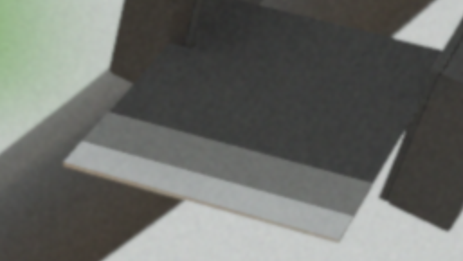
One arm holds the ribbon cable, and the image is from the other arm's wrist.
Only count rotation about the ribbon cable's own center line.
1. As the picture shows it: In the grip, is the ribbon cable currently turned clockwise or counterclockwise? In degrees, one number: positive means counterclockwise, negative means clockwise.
13
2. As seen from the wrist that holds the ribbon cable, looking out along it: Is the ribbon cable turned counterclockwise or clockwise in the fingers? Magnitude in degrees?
13° clockwise
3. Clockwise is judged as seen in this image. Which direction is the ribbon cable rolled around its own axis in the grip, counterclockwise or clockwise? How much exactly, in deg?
13° counterclockwise
